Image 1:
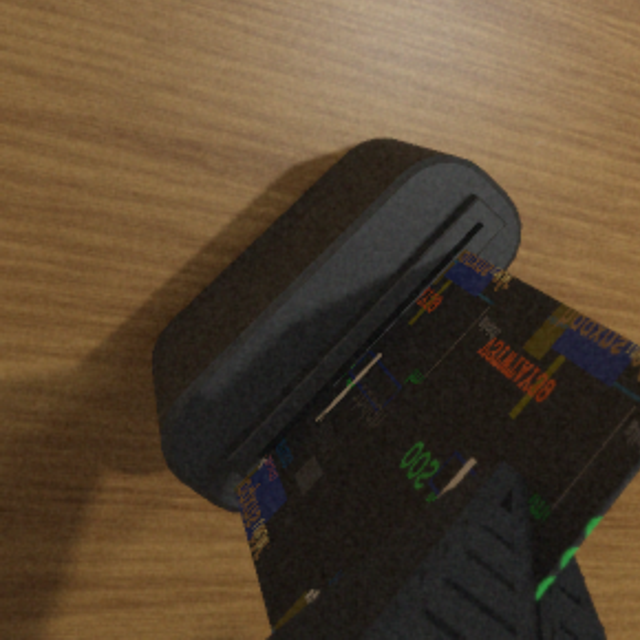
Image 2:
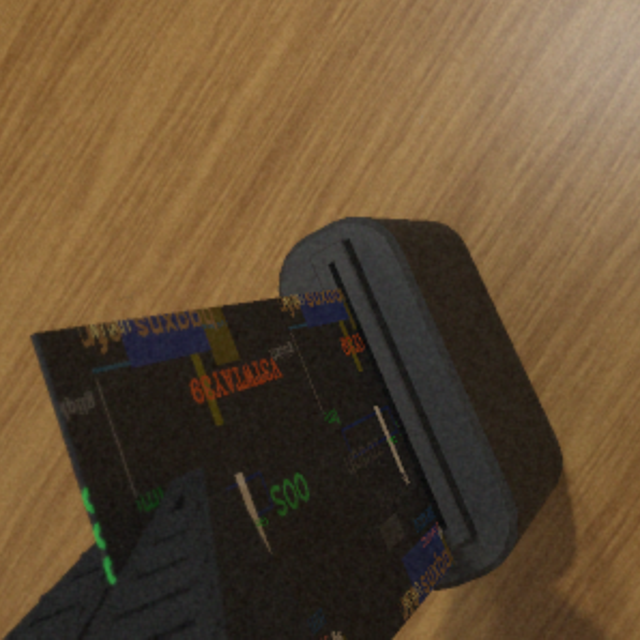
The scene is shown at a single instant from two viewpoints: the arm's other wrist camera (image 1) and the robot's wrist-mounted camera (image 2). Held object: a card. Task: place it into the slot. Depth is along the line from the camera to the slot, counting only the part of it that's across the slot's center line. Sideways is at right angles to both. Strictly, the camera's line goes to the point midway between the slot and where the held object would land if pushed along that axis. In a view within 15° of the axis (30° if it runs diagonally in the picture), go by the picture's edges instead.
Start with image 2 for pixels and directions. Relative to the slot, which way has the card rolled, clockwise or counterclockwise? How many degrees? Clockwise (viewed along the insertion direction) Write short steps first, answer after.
Across its tip, its midline runs from (341, 296) to (449, 556)
Matched to the slot, that would run from (340, 296) to (451, 555)
So it's rolled about 1° clockwise
Answer: 1° clockwise

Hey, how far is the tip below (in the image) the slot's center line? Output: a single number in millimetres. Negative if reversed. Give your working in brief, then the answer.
Tip at (393, 421), slot at (385, 391)
Gap along the axis ≈ 2.7 mm
Pushed straight in, it lands at (398, 418)
Its miss has a component of 30.2 px down in the image
Scale that way ≈ 5.36 px/mm
Offset = 30.2 / 5.36 = 5.6 mm
Answer: +5.6

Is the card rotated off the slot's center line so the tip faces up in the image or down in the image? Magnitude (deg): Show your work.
Tip at (393, 421)
50 mm back along its center line: (272, 490)
If it were straight, that would be at (272, 488)
The difference has a component of 1.6 px down in the image
At about 7.52 px/mm, that's 1.6 / 7.52 = 0.2 mm
Its rear end leans asin(0.2 / 50) = 0° that way
Answer: 0°
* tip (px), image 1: (357, 363)
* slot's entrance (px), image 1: (376, 334)
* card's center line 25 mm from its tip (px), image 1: (391, 407)
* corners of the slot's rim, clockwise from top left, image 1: (475, 224), (480, 229), (266, 456), (260, 452)
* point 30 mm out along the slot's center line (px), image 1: (421, 381)
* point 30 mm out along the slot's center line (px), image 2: (322, 419)
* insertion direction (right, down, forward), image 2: [0.34, 0.11, 0.94]
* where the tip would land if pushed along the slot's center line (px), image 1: (354, 359)
